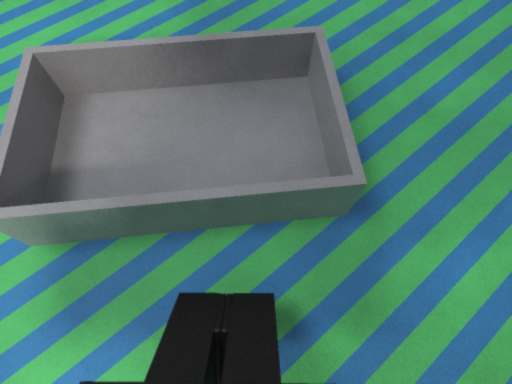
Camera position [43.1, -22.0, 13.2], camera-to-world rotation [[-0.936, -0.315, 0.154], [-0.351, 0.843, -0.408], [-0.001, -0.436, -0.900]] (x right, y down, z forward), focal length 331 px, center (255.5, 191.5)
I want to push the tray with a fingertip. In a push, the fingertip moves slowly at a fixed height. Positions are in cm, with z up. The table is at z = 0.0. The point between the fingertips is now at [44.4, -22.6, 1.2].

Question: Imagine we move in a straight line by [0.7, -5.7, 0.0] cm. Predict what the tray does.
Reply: It slides, and turns counterclockwise by about 15° (seen from above).

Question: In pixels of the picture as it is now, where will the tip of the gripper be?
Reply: [264, 174]

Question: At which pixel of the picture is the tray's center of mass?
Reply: [186, 136]

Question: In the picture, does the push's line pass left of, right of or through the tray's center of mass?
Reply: Right of it
